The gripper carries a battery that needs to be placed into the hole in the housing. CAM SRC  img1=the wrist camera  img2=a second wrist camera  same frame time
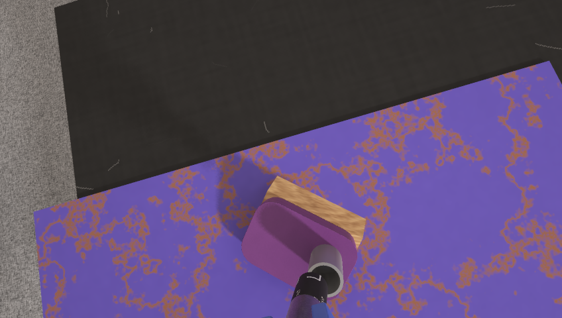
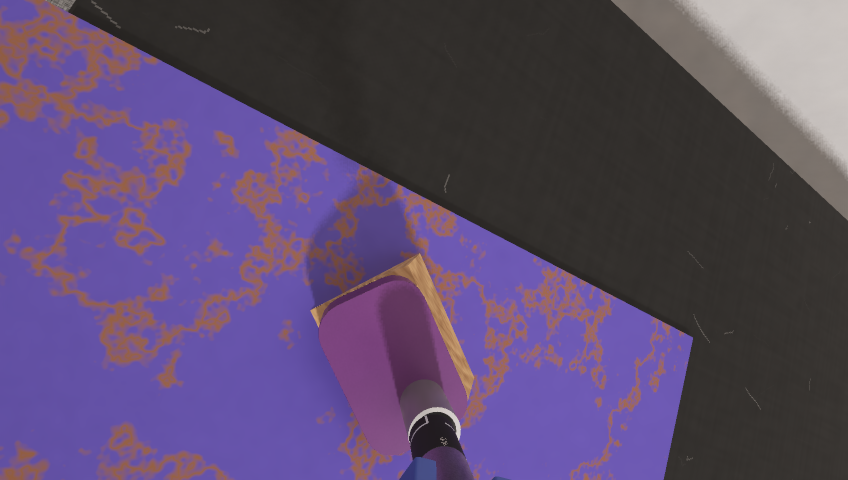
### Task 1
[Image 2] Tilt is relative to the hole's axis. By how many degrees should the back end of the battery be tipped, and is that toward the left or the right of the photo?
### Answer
2.2°, toward the right.
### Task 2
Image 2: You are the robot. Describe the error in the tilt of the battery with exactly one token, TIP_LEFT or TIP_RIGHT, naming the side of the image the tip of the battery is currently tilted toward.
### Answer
TIP_RIGHT
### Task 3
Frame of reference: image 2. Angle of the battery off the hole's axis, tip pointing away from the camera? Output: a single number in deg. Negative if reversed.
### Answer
1.8
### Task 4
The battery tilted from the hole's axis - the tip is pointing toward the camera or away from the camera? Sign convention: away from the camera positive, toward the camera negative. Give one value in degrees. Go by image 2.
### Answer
1.8
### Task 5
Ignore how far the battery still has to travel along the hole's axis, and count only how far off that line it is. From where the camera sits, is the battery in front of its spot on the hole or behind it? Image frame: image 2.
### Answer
in front
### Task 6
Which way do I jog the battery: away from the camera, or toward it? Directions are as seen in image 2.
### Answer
away
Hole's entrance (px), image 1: (324, 280)
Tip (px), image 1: (312, 286)
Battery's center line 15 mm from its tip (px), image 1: (307, 307)
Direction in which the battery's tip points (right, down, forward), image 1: [0.25, -0.10, 0.96]
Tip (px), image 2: (431, 436)
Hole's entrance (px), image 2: (434, 433)
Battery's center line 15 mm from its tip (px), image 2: (440, 466)
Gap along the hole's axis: 0.0095 m
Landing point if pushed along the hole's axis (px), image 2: (426, 420)
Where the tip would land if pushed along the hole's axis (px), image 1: (313, 275)
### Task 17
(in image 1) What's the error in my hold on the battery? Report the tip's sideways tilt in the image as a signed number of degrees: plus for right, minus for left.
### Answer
2.5°
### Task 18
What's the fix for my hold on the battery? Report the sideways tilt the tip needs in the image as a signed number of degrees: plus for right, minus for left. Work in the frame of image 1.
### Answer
-2.5°
